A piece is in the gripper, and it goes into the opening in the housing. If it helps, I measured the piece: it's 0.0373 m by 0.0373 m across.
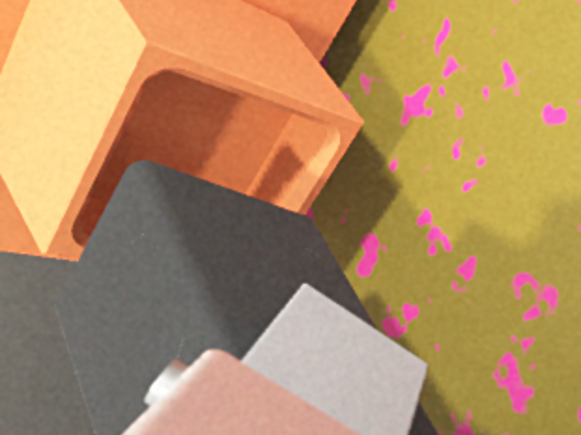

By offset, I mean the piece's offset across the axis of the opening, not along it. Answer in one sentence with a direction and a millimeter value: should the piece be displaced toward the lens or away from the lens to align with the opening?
It should be displaced 4.9 mm toward the lens.
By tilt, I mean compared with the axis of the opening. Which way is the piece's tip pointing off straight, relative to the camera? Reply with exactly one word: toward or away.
away
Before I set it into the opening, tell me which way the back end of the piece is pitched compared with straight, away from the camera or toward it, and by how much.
Toward the camera by 7°
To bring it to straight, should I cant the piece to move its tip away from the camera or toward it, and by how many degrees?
Tip toward the camera, 7°
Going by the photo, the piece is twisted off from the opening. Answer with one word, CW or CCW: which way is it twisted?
CW
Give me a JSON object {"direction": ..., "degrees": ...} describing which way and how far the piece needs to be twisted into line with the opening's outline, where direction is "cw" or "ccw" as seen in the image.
{"direction": "ccw", "degrees": 2}
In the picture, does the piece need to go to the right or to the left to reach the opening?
It needs to go to the right.
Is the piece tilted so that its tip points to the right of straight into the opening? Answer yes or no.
yes
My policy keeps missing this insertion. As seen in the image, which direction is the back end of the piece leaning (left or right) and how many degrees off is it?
Left, 4 degrees
